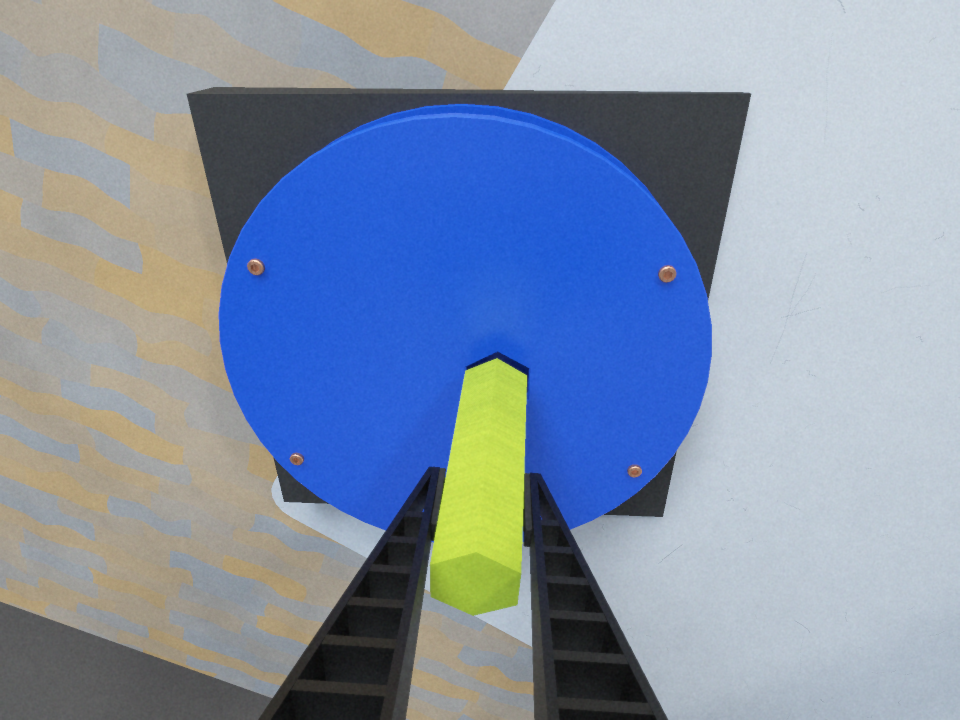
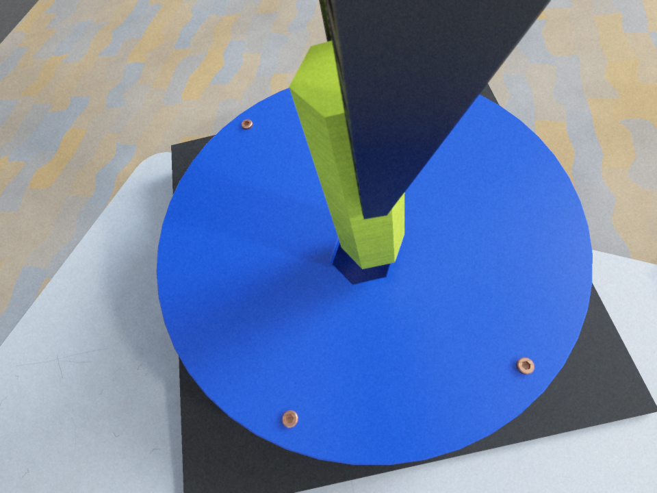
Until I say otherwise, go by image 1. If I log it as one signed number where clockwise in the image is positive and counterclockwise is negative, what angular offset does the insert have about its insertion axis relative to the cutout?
3°

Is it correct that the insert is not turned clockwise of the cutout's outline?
No

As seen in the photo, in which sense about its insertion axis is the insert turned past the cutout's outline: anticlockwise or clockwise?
clockwise

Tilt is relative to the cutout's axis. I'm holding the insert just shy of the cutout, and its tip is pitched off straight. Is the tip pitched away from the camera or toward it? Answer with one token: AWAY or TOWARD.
TOWARD

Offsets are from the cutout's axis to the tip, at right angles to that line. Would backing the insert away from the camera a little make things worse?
No

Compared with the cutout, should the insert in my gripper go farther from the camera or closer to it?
It should go farther from the camera.
